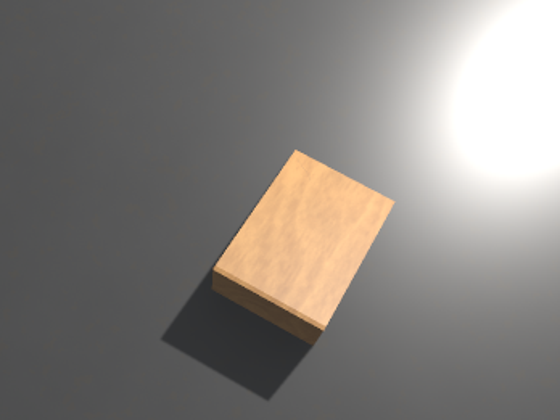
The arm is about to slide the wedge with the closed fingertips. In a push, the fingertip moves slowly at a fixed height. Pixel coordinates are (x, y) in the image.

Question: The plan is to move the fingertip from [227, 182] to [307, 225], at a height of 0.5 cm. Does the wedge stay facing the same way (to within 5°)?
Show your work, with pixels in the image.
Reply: In the image, it goes mostly right.
The center of mass is at [295, 257].
The push's line passes above the center of mass.
Pushing right, above the center of mass, turns it clockwise.
Answer: No
